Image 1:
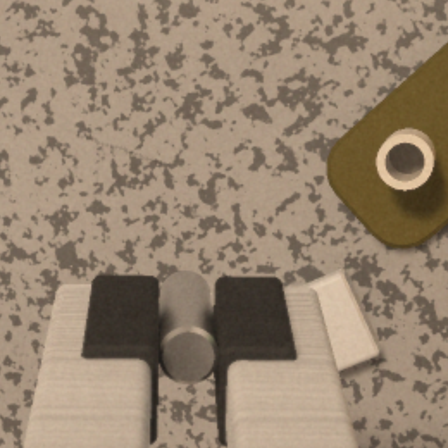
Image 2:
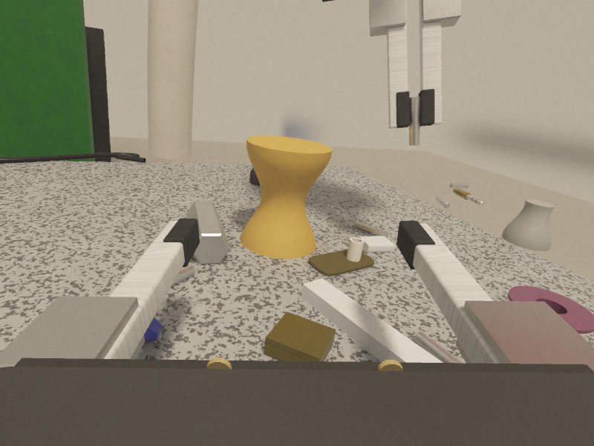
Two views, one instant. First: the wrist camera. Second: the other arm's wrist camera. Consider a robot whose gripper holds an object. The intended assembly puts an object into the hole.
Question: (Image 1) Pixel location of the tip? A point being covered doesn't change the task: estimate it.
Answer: (185, 294)
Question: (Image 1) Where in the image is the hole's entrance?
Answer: (404, 162)
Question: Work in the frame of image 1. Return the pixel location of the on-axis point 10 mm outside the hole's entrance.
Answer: (402, 167)
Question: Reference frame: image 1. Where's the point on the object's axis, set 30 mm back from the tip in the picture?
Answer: (188, 352)
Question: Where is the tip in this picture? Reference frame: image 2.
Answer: (414, 145)
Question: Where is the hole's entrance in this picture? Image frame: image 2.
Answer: (356, 240)
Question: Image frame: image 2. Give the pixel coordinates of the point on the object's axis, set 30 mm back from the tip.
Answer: (414, 99)
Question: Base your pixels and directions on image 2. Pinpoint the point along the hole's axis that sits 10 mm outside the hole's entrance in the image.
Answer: (359, 227)
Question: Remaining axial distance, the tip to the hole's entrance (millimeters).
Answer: 72.7 mm
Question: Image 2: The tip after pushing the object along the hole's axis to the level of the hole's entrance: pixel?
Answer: (391, 240)
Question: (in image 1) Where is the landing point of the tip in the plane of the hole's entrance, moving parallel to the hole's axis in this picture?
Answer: (262, 223)
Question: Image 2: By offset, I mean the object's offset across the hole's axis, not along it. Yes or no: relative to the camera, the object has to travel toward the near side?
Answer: Yes
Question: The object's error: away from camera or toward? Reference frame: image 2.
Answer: Away from the camera.
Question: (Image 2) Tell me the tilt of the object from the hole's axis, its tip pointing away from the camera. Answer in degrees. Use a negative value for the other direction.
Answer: 0
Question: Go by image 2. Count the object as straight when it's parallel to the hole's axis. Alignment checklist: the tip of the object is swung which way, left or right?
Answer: right
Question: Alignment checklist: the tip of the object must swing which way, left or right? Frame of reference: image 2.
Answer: left
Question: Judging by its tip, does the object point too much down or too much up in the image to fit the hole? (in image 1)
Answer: up
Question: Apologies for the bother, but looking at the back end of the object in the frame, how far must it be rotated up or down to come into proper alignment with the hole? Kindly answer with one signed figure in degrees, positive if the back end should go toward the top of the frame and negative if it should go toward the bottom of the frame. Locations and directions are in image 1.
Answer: +2°
